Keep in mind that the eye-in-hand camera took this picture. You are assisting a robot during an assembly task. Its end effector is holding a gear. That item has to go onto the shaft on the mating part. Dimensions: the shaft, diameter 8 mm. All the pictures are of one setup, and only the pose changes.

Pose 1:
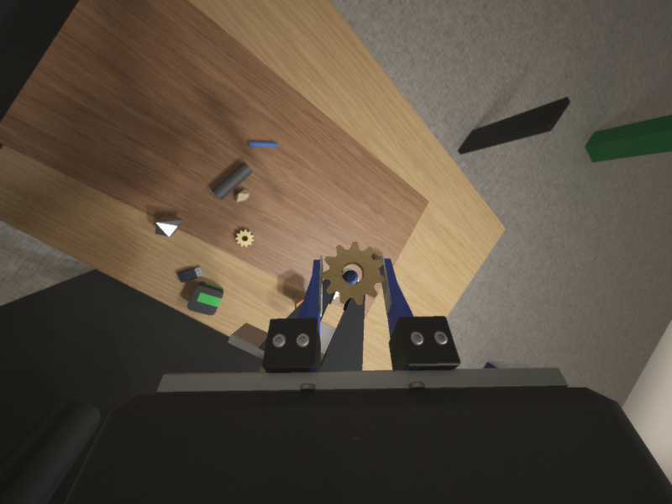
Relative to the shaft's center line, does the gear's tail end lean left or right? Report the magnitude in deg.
1° left
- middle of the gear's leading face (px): [352, 274]

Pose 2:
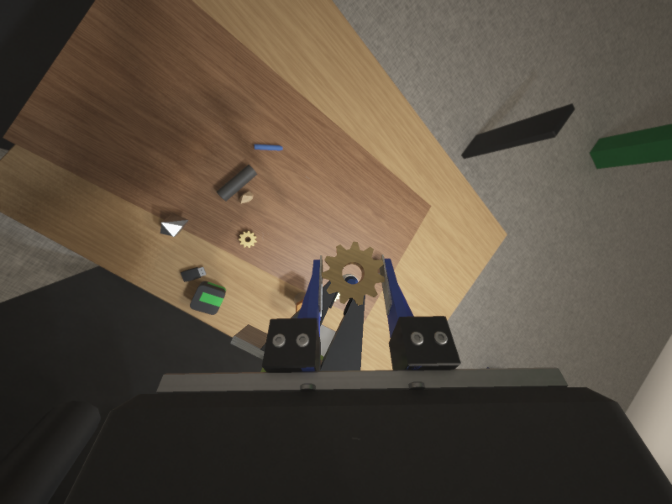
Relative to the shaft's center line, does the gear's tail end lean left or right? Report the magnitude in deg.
0°
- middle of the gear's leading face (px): [351, 274]

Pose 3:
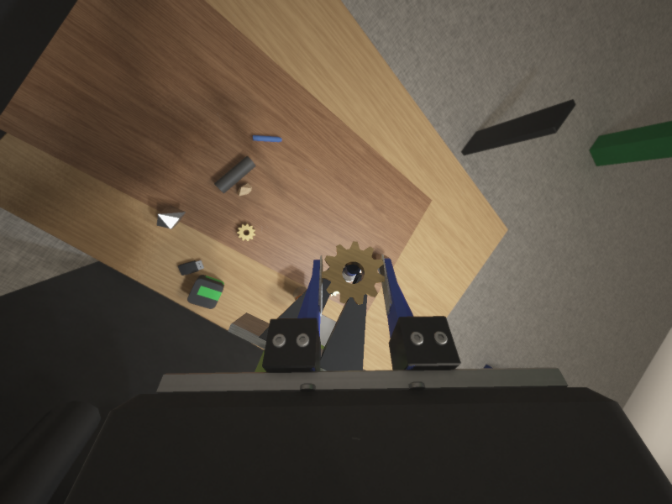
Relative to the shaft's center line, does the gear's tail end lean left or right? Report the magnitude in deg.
1° left
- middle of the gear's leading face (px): [351, 274]

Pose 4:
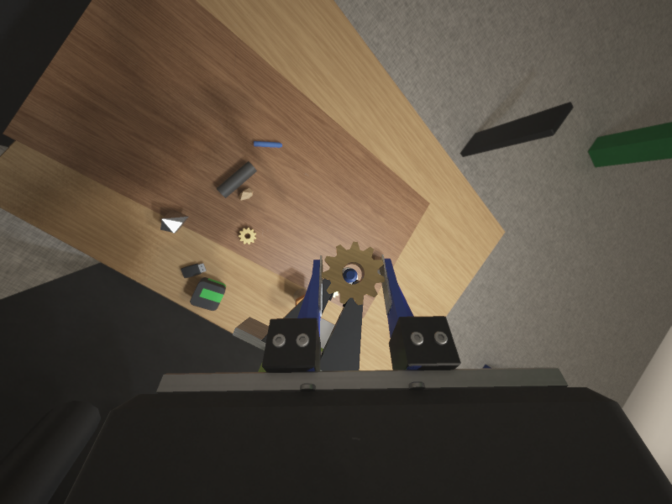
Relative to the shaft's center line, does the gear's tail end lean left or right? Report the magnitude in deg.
0°
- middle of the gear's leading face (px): [351, 274]

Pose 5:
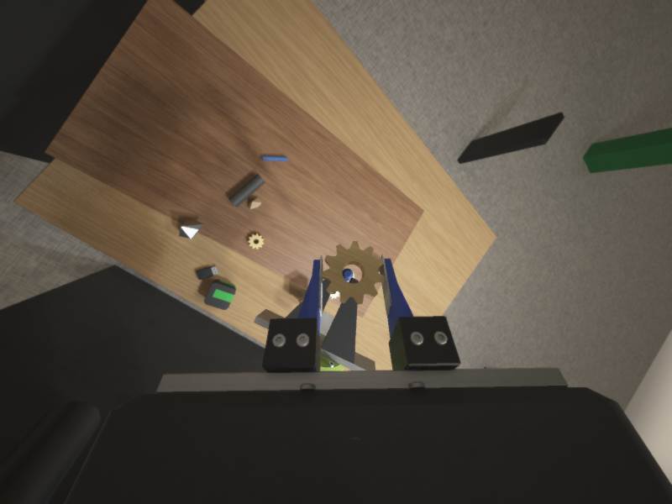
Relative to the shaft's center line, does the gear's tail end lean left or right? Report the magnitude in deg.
0°
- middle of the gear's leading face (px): [351, 274]

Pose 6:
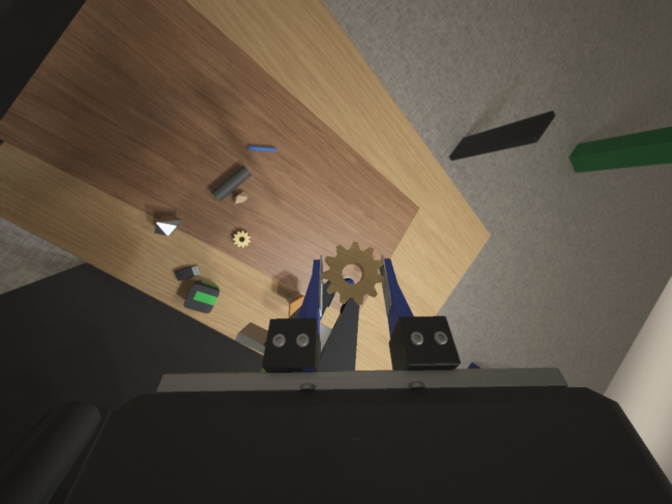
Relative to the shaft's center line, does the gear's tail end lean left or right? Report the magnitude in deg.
2° left
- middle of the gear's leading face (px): [351, 274]

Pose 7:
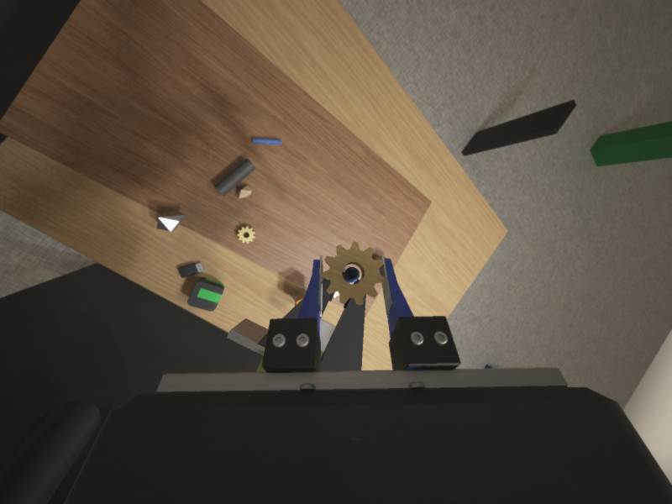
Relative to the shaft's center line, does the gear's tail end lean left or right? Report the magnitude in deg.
0°
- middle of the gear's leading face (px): [351, 274]

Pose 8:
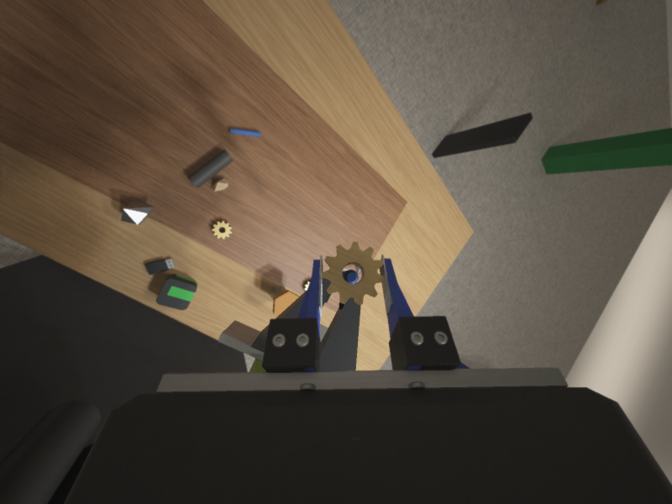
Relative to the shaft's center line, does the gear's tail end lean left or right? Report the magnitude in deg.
7° left
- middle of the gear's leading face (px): [351, 274]
